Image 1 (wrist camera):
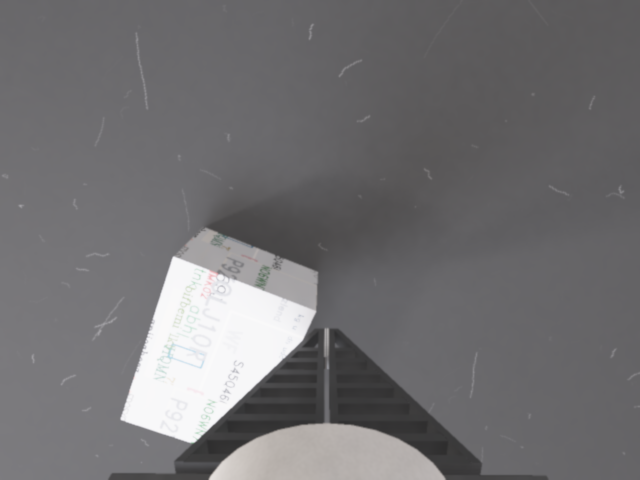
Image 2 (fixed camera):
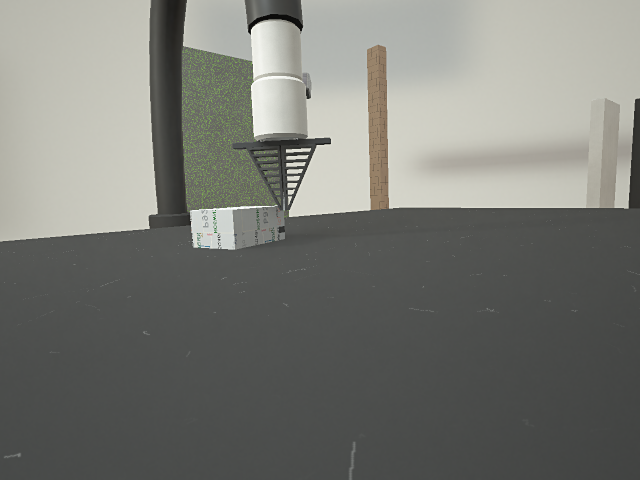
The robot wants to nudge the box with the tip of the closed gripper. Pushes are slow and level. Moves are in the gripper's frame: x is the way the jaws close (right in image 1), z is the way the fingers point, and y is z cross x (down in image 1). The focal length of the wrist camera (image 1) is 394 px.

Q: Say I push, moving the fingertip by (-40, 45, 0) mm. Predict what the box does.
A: It slides, and turns clockwise by about 10° (seen from above).

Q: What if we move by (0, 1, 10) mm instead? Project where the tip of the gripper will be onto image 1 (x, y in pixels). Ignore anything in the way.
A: (326, 323)

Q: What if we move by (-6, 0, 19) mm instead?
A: (312, 310)
